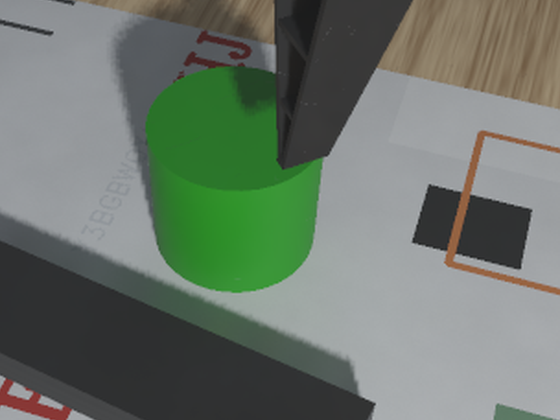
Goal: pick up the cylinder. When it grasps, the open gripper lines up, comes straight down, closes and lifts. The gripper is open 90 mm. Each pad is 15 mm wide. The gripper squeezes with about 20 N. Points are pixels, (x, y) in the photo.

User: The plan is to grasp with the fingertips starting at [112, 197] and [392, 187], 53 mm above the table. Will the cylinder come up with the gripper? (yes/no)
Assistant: no
